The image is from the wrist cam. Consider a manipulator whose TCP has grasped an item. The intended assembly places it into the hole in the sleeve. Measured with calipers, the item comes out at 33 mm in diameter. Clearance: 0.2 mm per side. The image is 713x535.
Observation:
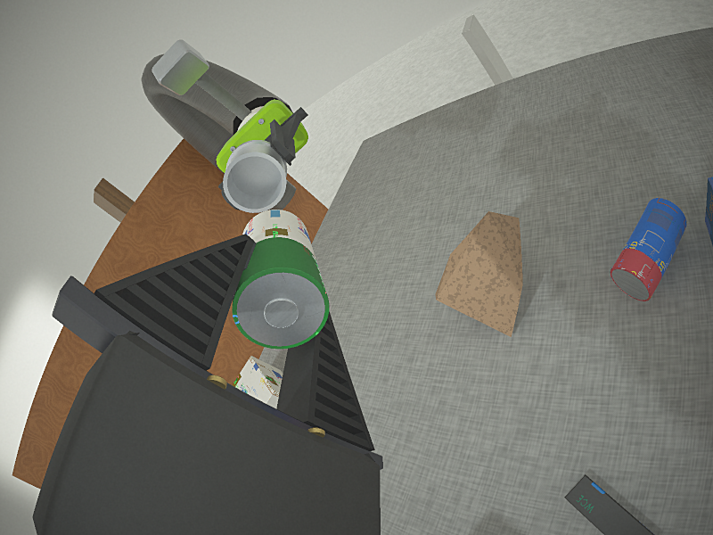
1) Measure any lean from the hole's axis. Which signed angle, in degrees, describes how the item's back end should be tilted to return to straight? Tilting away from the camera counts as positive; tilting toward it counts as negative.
+5°
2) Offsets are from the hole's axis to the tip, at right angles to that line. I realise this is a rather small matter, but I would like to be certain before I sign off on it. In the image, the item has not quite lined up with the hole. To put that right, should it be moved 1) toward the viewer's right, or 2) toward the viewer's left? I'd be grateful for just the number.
2
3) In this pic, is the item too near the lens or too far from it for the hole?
Too far
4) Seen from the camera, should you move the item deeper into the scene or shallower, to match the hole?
Shallower
